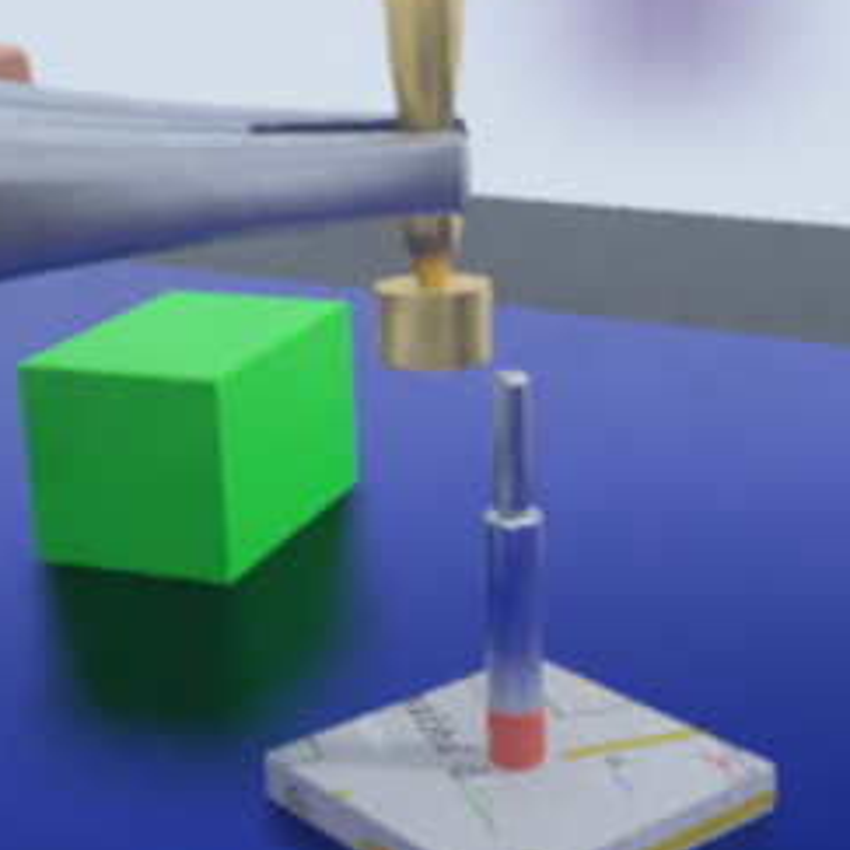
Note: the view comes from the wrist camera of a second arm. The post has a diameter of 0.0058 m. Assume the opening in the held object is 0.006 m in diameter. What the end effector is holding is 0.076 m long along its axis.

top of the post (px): [510, 373]
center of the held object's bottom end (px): [434, 359]
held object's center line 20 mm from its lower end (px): [430, 220]
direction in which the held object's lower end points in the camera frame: [0.04, 0.96, 0.28]
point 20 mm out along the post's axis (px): [508, 236]
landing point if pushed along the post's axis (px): [435, 379]
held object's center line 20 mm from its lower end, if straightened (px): [430, 221]
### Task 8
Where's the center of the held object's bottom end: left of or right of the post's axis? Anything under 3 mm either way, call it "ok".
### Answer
left
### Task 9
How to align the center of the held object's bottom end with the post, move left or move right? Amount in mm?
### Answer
11 mm right
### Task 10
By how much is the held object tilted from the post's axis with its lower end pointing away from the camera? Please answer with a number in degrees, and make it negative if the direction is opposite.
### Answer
-3
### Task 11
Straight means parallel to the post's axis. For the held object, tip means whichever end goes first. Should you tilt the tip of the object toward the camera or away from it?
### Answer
away
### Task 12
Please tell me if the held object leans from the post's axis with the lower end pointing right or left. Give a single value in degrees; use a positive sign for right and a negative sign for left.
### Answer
0
